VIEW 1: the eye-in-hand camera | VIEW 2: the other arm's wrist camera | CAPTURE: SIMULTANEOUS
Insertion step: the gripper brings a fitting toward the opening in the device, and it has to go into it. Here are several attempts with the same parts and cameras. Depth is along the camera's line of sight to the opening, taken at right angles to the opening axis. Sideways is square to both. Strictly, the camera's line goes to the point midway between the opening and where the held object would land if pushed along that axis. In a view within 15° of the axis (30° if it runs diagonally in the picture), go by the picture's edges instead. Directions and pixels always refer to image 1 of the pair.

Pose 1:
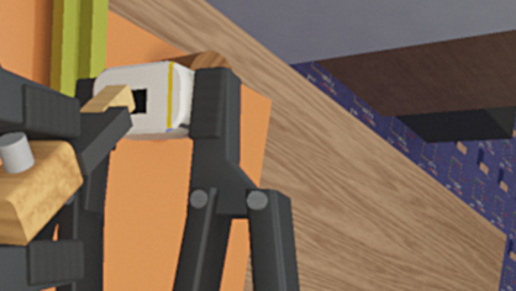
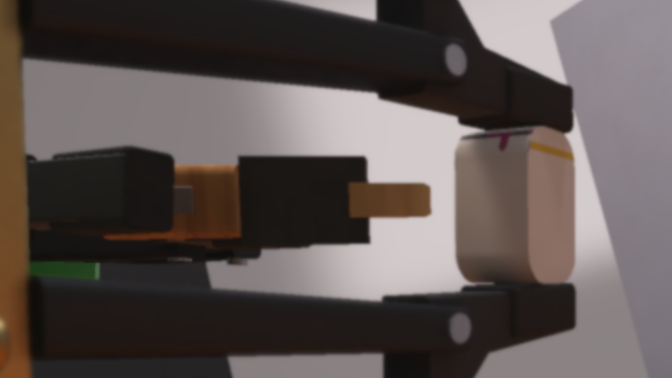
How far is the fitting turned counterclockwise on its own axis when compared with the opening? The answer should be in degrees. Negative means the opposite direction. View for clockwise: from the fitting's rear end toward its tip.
-2
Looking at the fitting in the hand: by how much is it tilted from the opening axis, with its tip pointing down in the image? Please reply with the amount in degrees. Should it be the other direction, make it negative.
-33
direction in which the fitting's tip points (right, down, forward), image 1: [0.46, -0.59, 0.66]
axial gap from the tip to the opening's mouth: 11 mm

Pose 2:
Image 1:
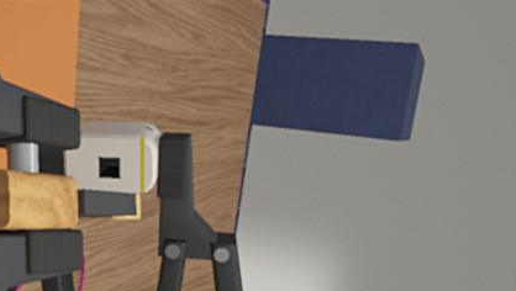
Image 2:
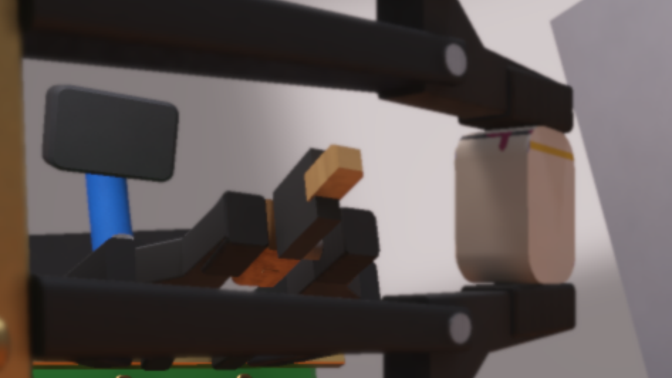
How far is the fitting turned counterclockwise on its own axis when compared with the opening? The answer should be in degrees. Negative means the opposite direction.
9
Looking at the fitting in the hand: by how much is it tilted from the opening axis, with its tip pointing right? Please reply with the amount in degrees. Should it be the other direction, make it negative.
29
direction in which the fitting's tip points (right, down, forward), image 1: [0.52, -0.03, 0.85]
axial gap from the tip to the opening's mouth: 30 mm

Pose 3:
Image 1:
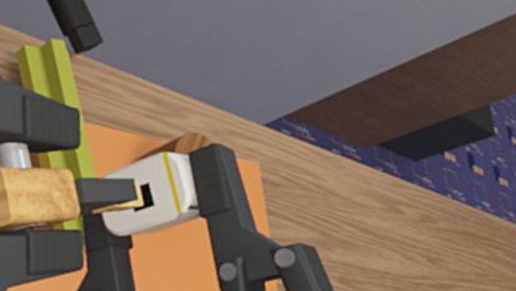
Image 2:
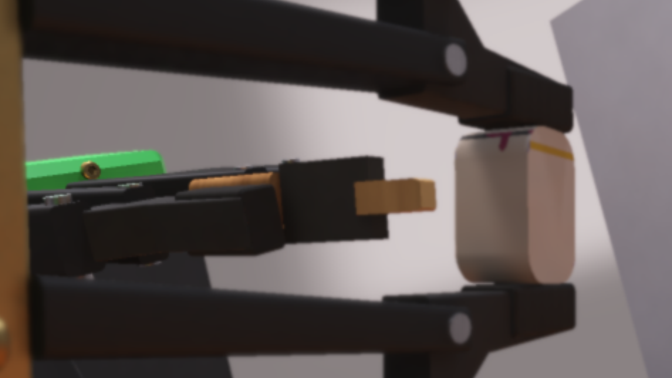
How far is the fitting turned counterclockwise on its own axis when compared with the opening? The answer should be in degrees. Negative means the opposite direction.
-4
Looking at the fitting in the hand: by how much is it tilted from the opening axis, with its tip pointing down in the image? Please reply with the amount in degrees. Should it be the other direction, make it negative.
-2
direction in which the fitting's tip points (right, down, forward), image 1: [0.53, -0.09, 0.84]
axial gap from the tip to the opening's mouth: 10 mm

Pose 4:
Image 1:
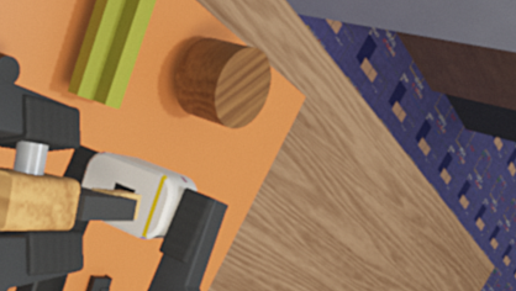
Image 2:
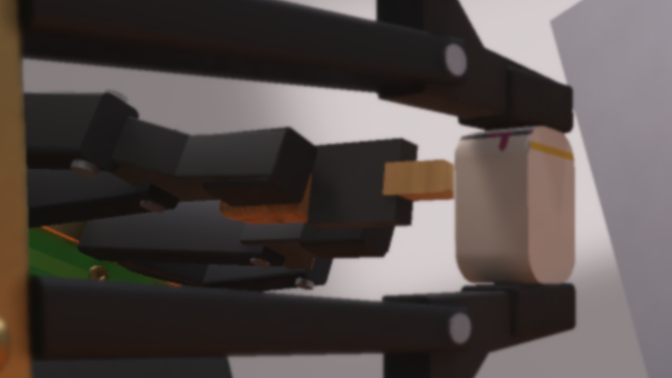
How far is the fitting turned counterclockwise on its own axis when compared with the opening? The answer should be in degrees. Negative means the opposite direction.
8
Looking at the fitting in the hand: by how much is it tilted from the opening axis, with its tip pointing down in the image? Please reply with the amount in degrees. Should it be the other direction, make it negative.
0
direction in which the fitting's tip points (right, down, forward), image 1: [0.52, -0.03, 0.85]
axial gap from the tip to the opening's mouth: 4 mm
